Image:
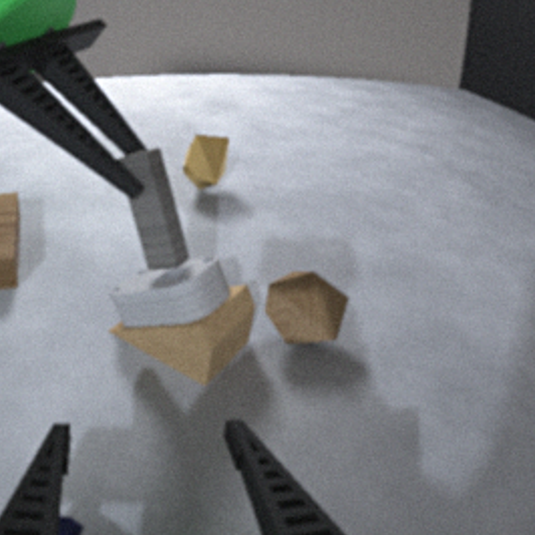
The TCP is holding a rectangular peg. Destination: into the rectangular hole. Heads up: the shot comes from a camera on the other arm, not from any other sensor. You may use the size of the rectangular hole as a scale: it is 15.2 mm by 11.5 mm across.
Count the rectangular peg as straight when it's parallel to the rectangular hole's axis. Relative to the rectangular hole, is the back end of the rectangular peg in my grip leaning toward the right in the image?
Yes

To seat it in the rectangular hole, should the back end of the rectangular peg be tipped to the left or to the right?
left
